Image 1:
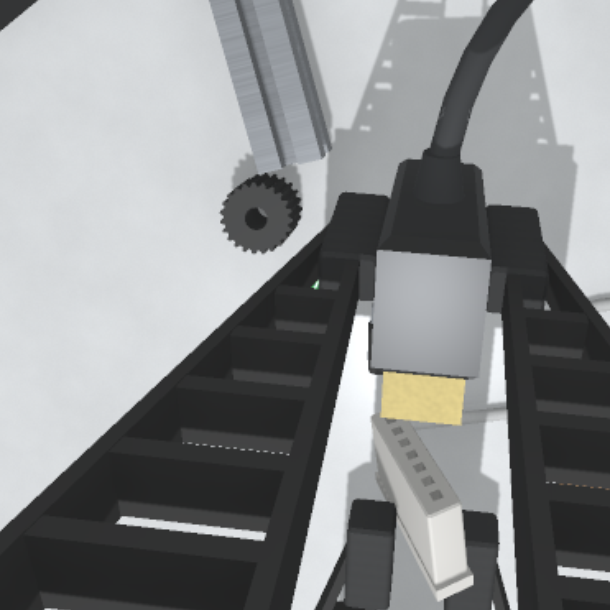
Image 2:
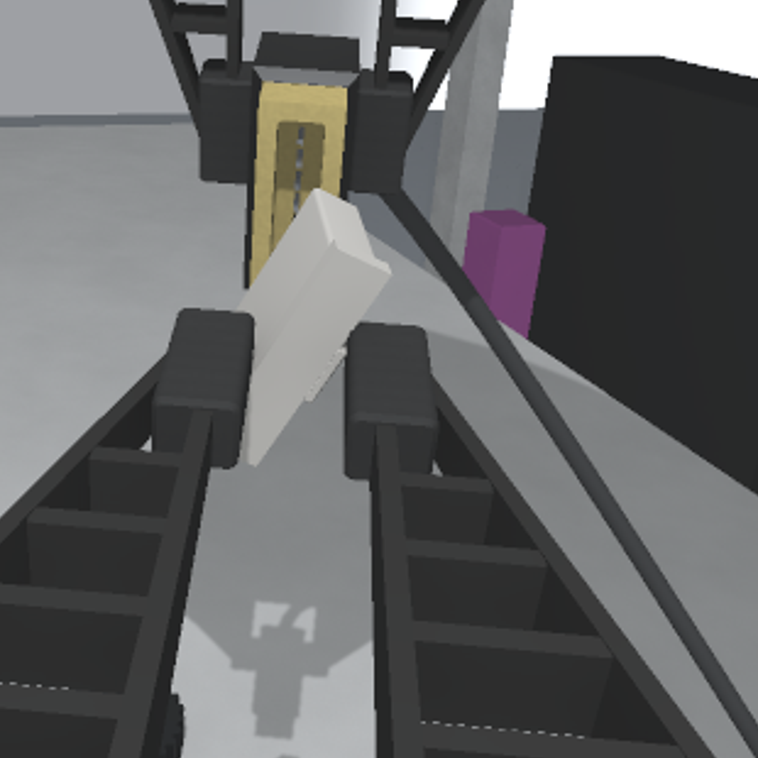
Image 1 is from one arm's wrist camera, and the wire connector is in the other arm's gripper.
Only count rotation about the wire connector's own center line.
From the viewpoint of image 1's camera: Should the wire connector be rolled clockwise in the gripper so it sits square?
yes
